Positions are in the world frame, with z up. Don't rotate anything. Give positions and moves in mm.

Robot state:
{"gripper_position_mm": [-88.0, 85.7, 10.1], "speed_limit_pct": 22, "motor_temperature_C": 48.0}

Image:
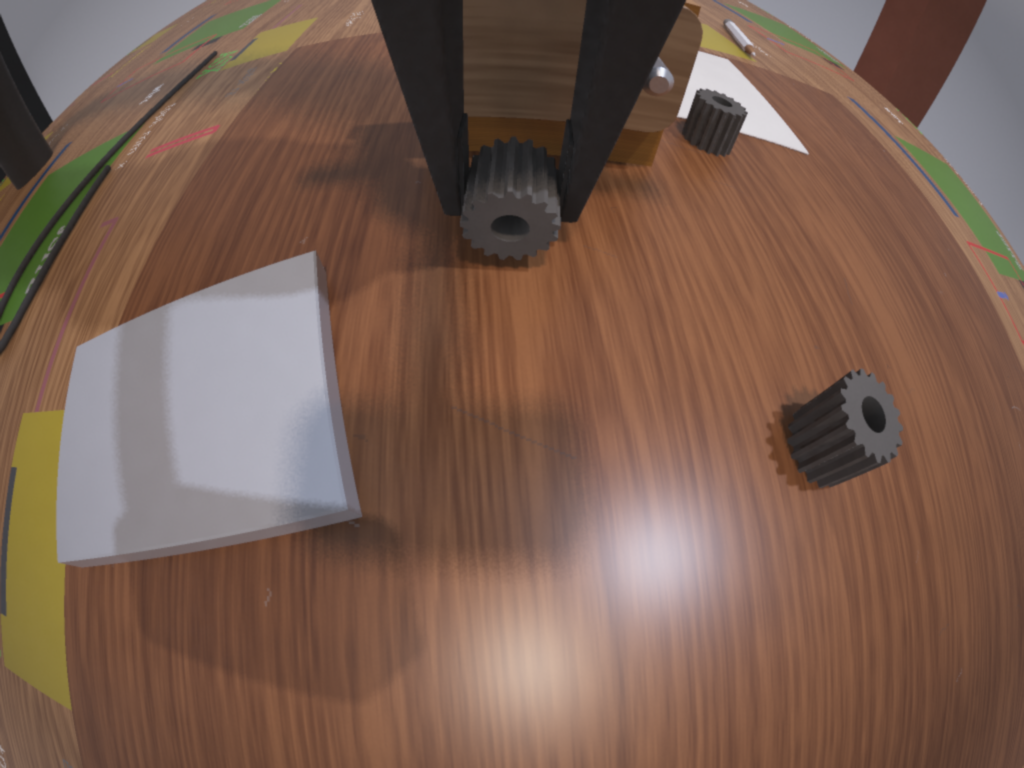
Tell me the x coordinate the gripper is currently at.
-88.0 mm
